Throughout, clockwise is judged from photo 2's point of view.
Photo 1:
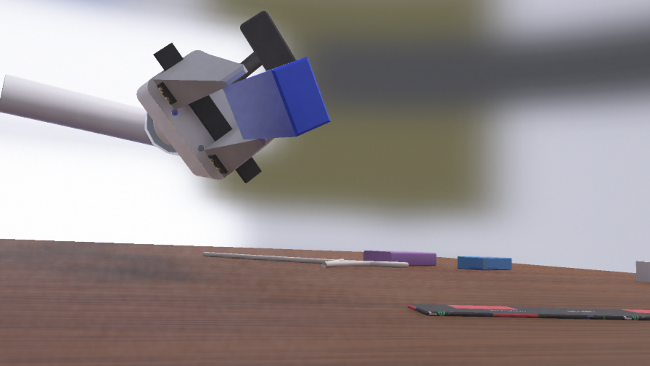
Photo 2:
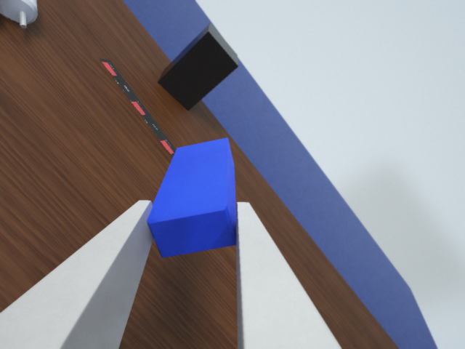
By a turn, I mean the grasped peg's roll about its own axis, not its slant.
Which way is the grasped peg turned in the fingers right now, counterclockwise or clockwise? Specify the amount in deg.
13.3° counterclockwise

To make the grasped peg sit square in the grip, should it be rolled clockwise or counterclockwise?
clockwise
